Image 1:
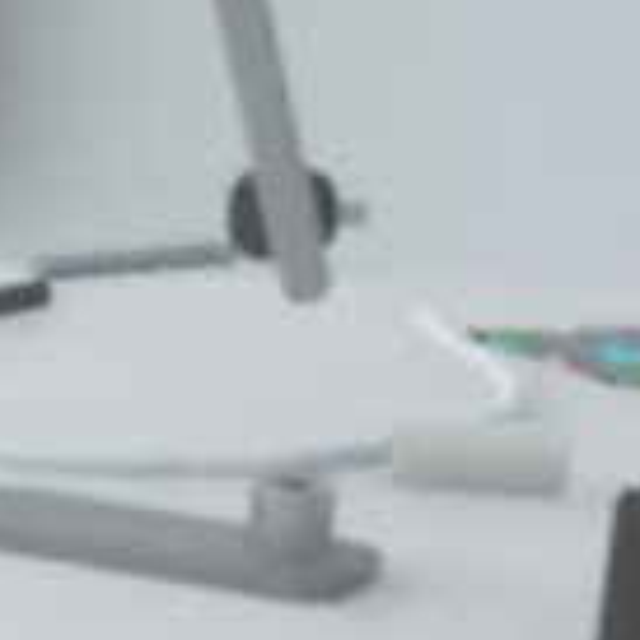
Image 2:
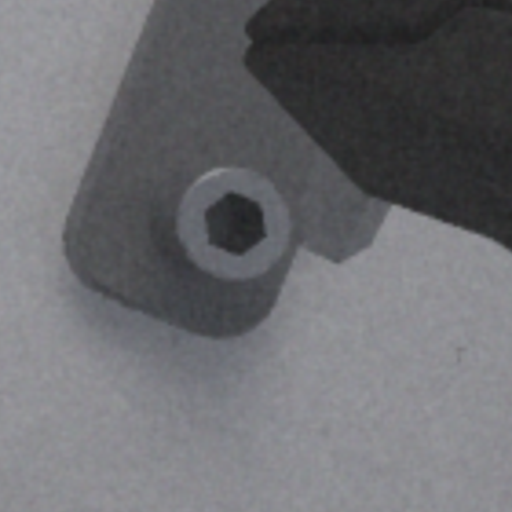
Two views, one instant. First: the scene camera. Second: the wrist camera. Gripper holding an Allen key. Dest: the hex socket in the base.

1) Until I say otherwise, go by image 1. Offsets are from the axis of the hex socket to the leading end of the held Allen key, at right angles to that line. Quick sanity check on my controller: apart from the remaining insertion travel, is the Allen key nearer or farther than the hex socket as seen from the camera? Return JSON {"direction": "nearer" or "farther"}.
{"direction": "nearer"}

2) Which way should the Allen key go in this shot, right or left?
It should go right.

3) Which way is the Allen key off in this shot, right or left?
It's off to the left.

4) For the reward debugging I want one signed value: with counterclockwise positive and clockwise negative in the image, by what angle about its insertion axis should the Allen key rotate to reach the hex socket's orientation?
7.0°

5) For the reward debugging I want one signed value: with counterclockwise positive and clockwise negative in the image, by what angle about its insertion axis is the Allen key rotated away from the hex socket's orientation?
-7.0°

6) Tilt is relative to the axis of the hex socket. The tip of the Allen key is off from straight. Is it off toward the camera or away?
away

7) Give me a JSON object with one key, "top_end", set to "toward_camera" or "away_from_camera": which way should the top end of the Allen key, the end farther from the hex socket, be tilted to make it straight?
{"top_end": "away_from_camera"}

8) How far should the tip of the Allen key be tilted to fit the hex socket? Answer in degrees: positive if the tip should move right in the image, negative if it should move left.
-16.1°
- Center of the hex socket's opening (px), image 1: (295, 485)
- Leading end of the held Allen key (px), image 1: (308, 295)
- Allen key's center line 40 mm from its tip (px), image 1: (247, 28)
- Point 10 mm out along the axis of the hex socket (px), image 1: (301, 417)
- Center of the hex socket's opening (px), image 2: (235, 223)
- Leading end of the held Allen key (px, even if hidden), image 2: (333, 230)
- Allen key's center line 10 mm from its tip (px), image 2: (345, 202)
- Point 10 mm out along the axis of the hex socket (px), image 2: (275, 228)
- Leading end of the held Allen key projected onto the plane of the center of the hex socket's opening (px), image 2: (214, 217)
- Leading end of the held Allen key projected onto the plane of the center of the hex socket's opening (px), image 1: (290, 488)

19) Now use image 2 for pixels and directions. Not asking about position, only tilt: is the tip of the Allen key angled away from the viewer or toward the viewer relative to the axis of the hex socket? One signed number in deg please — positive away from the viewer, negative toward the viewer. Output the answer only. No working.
+20.4

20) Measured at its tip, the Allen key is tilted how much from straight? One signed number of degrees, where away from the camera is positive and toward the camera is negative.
+20.4°
